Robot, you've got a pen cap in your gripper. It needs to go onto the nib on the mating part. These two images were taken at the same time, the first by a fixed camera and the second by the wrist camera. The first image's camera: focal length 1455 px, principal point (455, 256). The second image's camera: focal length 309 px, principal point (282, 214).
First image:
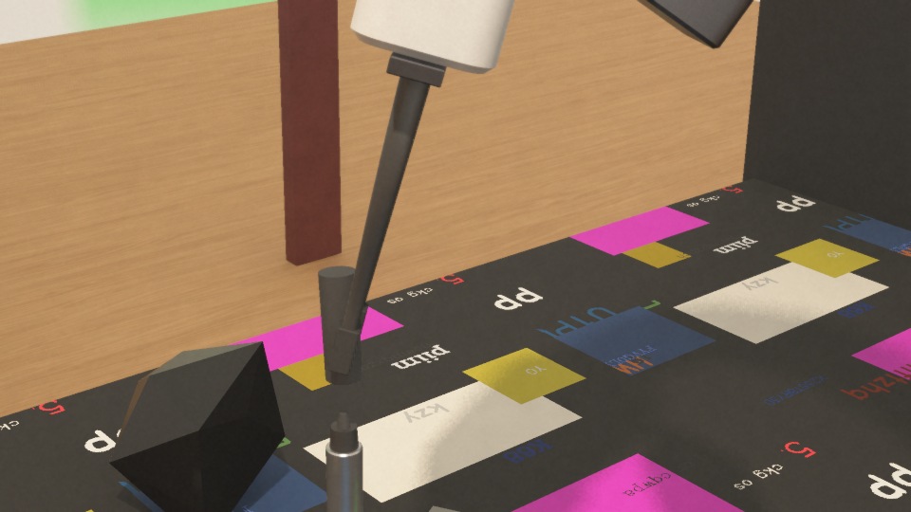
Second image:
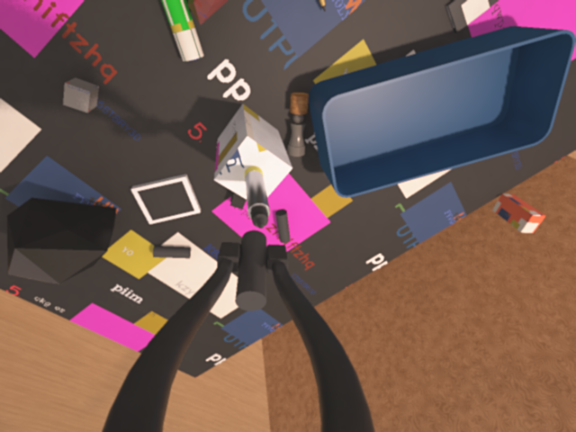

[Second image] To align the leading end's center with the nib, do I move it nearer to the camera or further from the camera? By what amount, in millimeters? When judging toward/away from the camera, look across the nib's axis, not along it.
further, 0.6 mm
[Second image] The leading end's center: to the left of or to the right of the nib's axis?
left
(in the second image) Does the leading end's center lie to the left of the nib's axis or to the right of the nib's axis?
left
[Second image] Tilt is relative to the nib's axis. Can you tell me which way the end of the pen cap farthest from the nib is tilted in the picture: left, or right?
Left
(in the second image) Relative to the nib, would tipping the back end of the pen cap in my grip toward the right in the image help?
Yes
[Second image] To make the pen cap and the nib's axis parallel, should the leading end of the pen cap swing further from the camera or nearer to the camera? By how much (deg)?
further, 3°
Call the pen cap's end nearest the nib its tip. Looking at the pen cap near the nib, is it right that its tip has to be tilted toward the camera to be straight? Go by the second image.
No
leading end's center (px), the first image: (344, 378)
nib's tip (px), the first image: (343, 412)
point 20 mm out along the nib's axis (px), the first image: (342, 366)
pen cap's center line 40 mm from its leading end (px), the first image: (337, 279)
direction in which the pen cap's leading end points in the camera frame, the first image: [0.04, 0.96, 0.29]
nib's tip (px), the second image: (261, 226)
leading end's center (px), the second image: (254, 239)
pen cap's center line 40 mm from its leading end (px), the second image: (251, 295)
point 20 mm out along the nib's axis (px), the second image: (264, 247)
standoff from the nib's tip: 12.3 mm
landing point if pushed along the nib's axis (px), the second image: (252, 226)
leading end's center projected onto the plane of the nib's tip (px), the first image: (344, 406)
